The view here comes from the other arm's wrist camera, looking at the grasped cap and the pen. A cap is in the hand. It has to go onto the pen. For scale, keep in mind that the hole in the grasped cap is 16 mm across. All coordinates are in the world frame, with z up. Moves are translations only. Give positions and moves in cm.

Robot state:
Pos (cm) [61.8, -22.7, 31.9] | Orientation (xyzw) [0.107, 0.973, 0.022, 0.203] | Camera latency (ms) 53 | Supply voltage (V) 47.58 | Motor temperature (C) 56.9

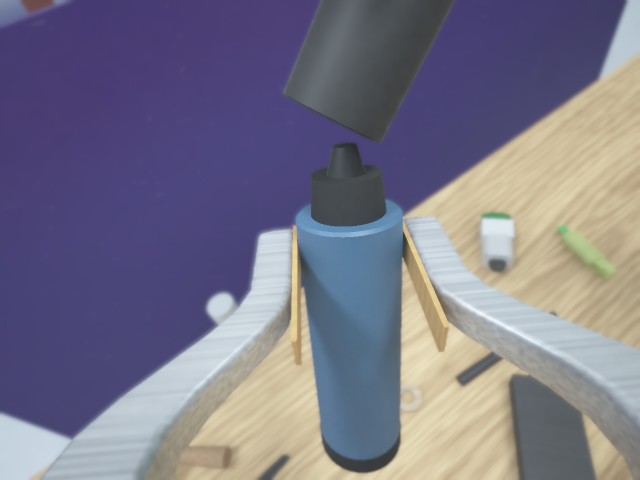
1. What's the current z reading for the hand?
31.9 cm
